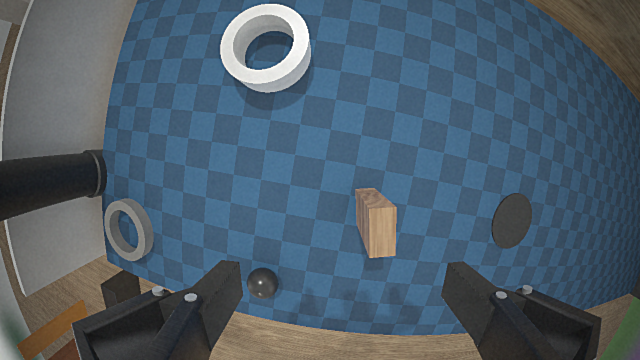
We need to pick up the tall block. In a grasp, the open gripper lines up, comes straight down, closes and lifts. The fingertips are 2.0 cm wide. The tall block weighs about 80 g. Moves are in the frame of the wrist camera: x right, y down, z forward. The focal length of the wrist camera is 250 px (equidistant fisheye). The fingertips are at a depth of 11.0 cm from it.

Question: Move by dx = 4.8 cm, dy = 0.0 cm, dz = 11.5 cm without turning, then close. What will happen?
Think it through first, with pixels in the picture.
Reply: Open fingertips: (330, 232) and (433, 231)
Their height above the table: 10.5 cm
Way in: clear.
The fingers overlap it by 0.6 cm from their tips.
Width at the pads: 2.5 cm
Once gripped, the pads press on it head-on.
Weight: about 80 g
Center of mass: (372, 217), 0.2 cm horizontally from the middle of where it's gripped
The pads can hold that.
Answer: It's held firmly, and lifts cleanly.

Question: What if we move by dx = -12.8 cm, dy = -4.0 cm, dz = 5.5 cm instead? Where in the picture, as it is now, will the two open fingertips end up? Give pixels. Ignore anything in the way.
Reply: (124, 190) and (225, 195)

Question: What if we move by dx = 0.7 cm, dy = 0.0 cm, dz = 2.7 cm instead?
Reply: (266, 263) and (434, 263)
